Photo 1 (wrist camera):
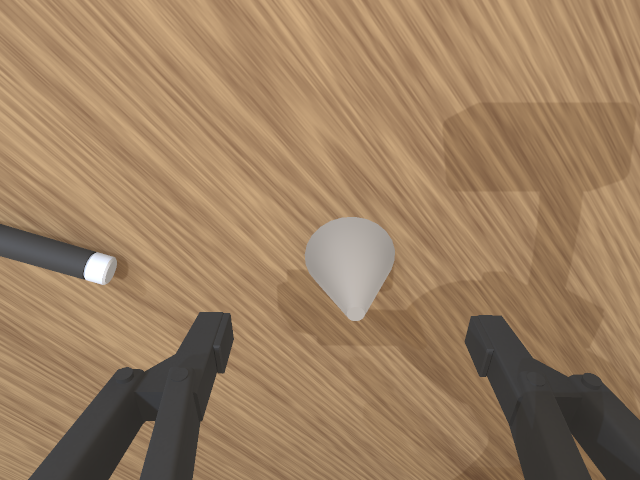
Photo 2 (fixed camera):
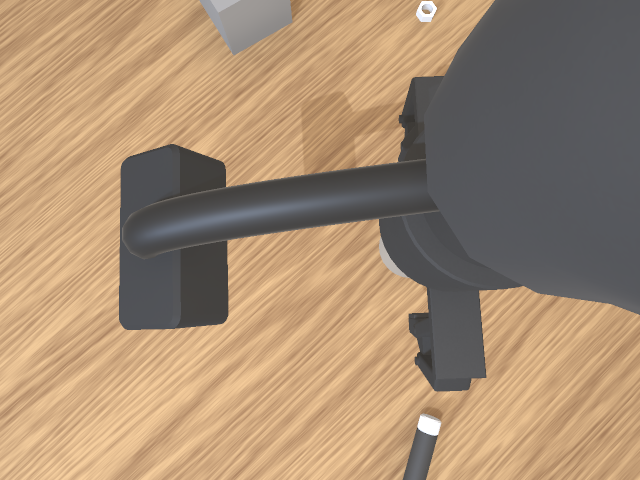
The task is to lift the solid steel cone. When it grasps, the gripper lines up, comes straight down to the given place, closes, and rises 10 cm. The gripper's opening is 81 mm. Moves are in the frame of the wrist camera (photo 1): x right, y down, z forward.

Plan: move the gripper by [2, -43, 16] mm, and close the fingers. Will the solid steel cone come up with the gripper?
No

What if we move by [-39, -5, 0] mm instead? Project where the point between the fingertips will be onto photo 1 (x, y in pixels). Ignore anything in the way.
[236, 311]

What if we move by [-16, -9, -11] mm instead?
[302, 305]

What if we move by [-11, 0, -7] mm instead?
[318, 331]

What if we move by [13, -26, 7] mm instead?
[382, 251]

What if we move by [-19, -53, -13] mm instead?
[293, 165]

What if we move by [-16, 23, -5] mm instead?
[303, 399]

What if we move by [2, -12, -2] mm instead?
[354, 294]
